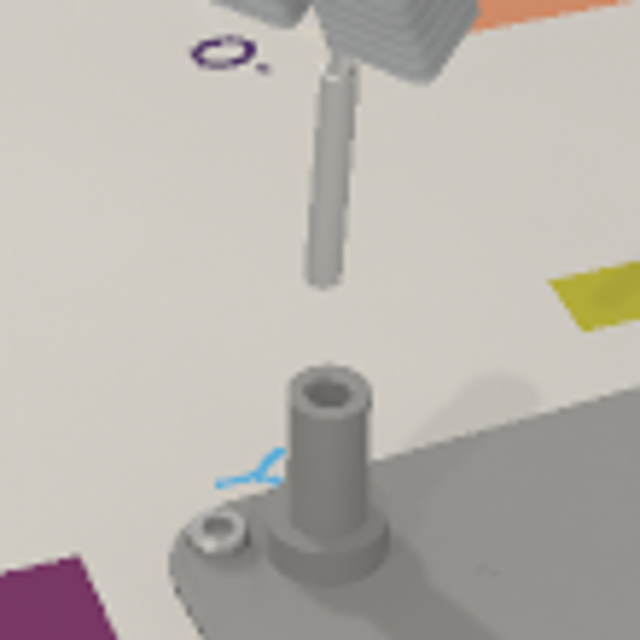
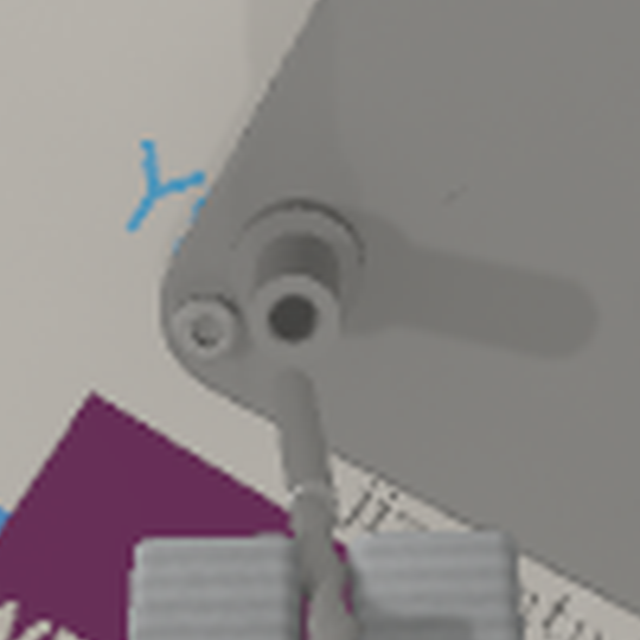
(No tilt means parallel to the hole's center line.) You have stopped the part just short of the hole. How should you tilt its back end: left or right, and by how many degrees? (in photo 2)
Left, 5°
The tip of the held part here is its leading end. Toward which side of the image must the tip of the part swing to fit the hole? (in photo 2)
Right
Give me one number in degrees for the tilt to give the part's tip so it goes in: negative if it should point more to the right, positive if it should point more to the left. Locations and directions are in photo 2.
-5°
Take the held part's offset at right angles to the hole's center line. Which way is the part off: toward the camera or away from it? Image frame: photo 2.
Away from the camera, 1.3 mm.
